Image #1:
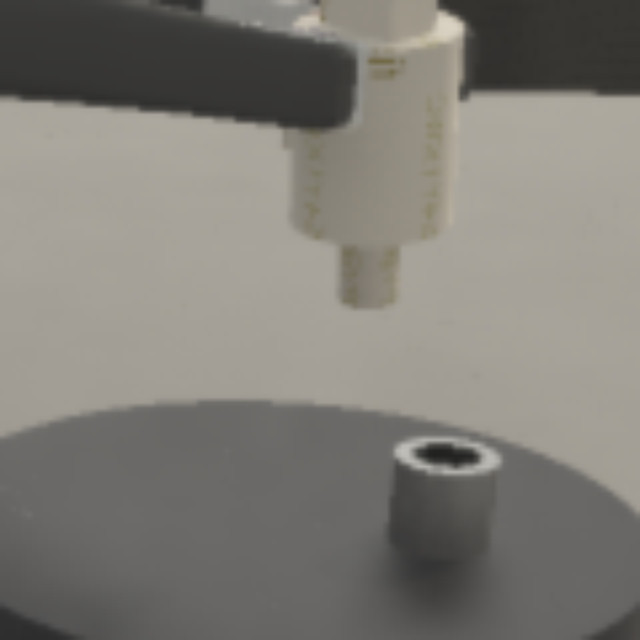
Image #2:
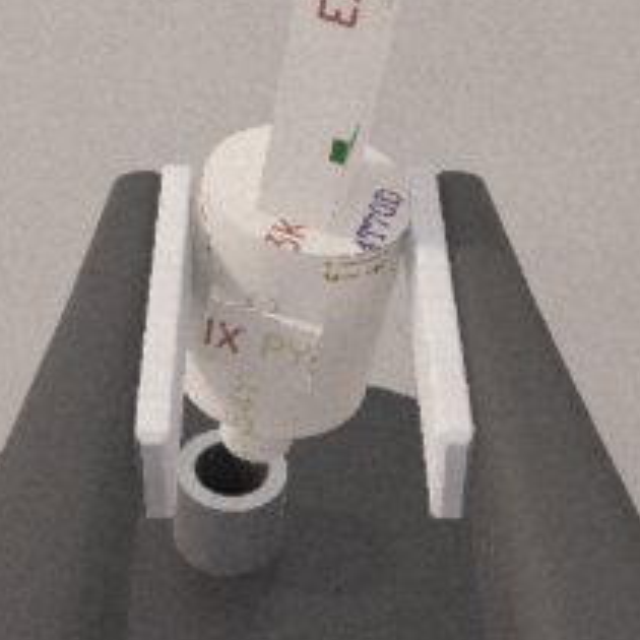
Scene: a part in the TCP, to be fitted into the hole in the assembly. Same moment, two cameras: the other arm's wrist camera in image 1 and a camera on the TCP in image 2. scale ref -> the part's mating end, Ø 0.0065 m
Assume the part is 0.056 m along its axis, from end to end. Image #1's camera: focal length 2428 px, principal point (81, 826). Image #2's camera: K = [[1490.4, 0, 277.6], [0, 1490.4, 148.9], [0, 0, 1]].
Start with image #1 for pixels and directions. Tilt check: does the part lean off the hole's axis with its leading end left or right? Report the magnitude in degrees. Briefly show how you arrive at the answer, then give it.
Leading end at (367, 299)
30 mm back along its center line: (378, 12)
If it were straight, that would be at (394, 7)
The difference has a component of 15.4 px left
At about 10.01 px/mm, that's 15.4 / 10.01 = 1.5 mm
Its upper end leans asin(1.5 / 30) = 3° that way, so its leading end points right
=> right, 3°
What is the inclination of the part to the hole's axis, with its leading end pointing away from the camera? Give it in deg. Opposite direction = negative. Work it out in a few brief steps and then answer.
If it were straight, the part would be seen about 74° from end-on
It's seen about 69° from end-on
Its upper end leans 74 - 69 = 5° toward the camera, so its leading end points away from the camera
=> +5
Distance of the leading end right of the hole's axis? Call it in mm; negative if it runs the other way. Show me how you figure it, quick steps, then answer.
Leading end at (367, 299), hole at (447, 455)
Gap along the axis ≈ 15.5 mm
Pushed straight in, it lands at (354, 437)
Its miss has a component of 94.2 px left
Scale that way ≈ 9.24 px/mm
Offset = 94.2 / 9.24 = 10.2 mm
=> -10.2
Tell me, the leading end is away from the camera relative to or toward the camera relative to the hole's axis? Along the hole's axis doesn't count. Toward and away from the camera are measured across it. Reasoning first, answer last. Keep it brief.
Image #1: leading end at (367, 299), hole at (447, 455)
Image #2: leading end at (255, 436), hole at (231, 468)
Let g be the gap along the axis, d the offset away from image #1's camera, and s the offset to the right in image #1
s ≈ -10.2 mm
In image #1 it looks 15.6 mm out along the axis: 0.94 g + 0.34 d + 0.01 s = 15.6
In image #2 it looks 2.0 mm across the axis (right is positive): -0.88 d - 0.48 s = 2.0
Solving: g = 15.5 mm, d = 3.3 mm
=> away
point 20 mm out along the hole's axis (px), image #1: (468, 273)
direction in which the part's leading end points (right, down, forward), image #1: [0.03, 0.84, 0.55]
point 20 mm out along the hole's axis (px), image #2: (241, 320)
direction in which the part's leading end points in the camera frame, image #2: [-0.16, 0.81, 0.57]
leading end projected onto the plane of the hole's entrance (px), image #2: (247, 550)
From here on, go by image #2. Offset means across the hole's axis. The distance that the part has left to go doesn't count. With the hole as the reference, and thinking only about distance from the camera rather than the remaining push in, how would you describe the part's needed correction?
Further from the camera
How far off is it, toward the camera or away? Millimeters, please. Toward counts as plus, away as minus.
+10.5 mm
